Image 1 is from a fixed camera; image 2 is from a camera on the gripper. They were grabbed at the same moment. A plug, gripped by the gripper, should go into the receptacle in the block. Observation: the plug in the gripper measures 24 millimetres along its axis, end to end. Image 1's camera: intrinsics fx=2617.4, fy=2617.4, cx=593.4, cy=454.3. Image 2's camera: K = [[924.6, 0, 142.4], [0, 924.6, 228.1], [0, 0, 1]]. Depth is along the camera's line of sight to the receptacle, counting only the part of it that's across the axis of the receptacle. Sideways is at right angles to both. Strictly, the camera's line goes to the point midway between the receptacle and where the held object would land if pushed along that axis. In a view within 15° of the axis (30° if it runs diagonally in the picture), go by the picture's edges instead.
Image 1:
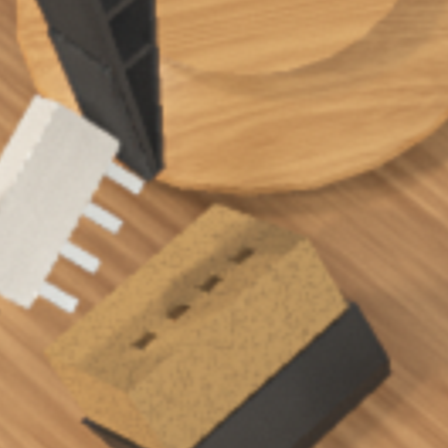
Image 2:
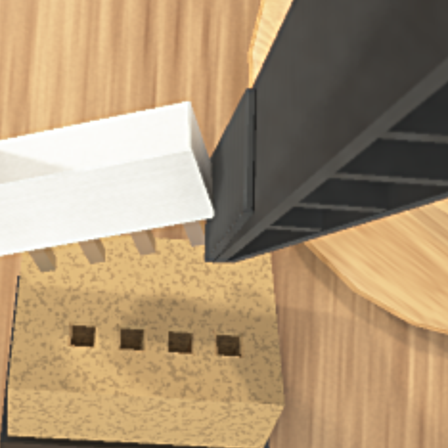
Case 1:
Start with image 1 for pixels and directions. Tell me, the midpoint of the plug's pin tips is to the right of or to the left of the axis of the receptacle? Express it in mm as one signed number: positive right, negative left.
-8

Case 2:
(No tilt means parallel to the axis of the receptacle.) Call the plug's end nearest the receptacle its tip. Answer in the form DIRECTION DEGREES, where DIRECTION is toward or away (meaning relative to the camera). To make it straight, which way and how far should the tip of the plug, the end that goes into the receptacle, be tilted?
toward 6

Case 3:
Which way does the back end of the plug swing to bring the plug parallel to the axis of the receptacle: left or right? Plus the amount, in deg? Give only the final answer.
right, 22°

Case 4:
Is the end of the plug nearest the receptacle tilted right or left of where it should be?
right

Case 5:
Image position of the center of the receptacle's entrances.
(193, 296)

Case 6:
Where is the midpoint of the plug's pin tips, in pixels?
(104, 246)

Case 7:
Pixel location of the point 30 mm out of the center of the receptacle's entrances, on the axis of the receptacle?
(110, 166)

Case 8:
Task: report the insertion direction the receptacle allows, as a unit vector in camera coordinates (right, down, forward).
[0.39, 0.71, 0.58]

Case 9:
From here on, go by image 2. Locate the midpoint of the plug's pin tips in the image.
(122, 252)

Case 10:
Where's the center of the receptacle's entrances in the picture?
(156, 339)

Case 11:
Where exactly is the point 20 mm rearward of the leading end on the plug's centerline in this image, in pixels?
(79, 165)

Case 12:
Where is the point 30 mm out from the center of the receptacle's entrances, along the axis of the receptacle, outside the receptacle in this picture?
(183, 227)

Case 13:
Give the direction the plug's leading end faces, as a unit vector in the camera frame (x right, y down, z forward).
[0.28, 0.61, 0.74]

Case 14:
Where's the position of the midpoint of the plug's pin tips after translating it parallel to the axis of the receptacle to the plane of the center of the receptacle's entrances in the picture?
(113, 310)

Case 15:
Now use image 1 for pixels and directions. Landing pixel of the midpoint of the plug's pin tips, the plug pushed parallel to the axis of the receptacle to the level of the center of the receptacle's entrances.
(150, 315)

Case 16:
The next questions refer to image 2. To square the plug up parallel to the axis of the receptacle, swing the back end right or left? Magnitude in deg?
right, 23°

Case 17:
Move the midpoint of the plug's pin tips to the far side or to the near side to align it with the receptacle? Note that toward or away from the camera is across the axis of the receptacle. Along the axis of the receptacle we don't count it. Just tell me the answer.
near side

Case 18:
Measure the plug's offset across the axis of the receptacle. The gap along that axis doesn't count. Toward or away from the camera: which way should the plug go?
Toward the camera
